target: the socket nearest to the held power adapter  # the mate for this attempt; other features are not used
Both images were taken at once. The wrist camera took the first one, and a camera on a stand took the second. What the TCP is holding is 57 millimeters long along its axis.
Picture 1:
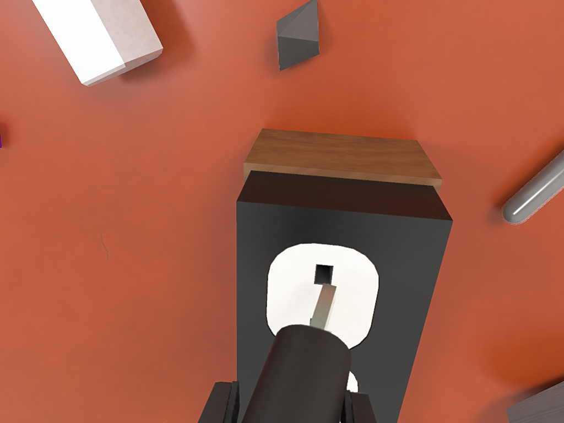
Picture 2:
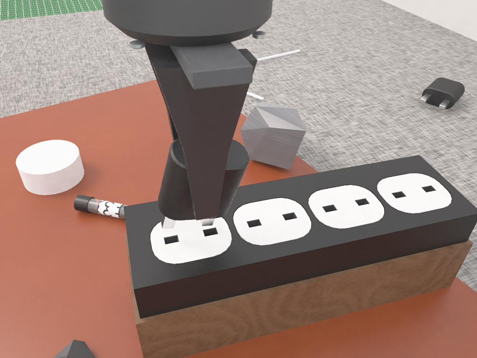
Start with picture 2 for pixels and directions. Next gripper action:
Tilt the held power adapter's back end 14° left and 10° farther from the camera, pivoting on its leading end. Shift the held power adapter 1.8 mm right and 2.0 mm closer to the camera. Then slide it straight in.

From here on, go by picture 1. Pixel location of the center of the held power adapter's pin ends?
[327, 313]

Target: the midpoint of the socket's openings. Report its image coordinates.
[320, 302]

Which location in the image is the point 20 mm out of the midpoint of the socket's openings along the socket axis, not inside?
[319, 348]

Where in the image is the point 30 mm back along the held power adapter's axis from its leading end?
[300, 406]

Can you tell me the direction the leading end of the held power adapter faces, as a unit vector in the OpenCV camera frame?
[0.31, -0.60, 0.73]

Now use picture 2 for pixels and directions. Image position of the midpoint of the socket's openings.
[191, 235]

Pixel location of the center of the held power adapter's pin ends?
[186, 224]

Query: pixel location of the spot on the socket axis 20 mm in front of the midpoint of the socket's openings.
[189, 209]

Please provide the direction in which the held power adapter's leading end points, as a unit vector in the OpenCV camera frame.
[-0.28, 0.66, 0.70]

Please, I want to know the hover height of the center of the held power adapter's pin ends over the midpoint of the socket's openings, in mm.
6.7 mm

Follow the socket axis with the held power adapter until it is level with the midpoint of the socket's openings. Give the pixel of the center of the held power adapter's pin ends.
[187, 233]

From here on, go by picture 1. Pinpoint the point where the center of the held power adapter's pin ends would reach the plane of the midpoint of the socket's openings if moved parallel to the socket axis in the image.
[327, 299]
